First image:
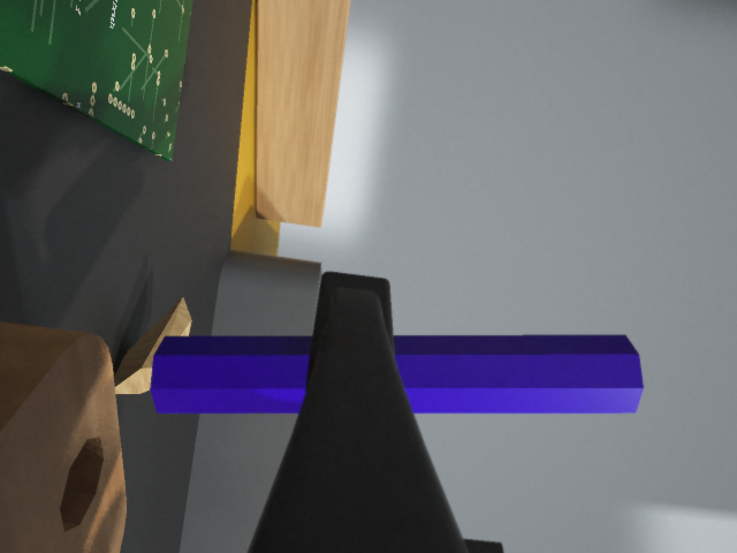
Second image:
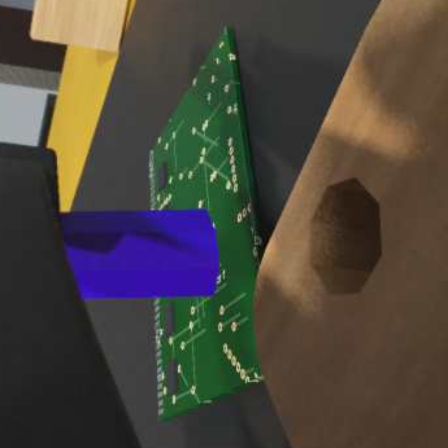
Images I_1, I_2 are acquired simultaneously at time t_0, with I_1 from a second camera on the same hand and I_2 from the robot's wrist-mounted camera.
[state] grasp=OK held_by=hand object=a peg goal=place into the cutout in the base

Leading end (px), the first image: (166, 375)
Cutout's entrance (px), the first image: (83, 482)
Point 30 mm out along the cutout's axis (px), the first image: (322, 507)
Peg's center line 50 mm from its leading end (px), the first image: (553, 374)
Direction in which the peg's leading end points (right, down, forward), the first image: [-1.00, 0.00, 0.02]
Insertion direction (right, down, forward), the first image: [-0.99, -0.14, -0.08]
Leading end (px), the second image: (205, 253)
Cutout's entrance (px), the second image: (342, 236)
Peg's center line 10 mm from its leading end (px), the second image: (118, 254)
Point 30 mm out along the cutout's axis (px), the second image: (26, 193)
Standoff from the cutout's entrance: 7.6 mm
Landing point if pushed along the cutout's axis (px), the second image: (268, 261)
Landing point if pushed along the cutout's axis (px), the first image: (107, 367)
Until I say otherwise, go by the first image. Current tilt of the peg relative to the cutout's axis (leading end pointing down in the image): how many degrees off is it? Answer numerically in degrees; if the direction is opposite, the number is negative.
6
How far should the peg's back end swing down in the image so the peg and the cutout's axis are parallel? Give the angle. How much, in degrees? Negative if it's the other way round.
6
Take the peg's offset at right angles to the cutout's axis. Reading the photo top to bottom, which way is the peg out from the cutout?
Toward the top
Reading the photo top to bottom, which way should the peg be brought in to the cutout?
Toward the bottom
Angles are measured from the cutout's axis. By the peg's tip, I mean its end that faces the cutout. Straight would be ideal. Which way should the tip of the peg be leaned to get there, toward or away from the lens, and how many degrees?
Toward the lens, 8°
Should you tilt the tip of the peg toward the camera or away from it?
toward
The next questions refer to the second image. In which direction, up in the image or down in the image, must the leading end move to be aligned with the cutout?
Up
